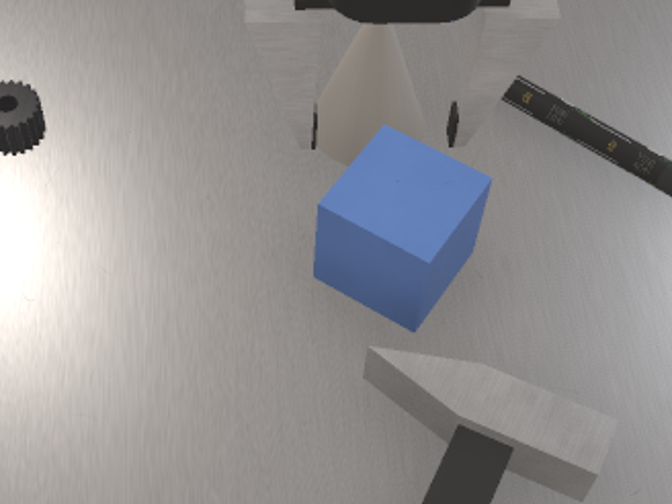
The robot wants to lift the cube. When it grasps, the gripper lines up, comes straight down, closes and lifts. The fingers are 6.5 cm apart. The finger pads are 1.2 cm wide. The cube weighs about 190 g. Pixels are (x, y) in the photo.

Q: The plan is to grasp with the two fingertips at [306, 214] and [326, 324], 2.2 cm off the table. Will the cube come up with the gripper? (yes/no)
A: no
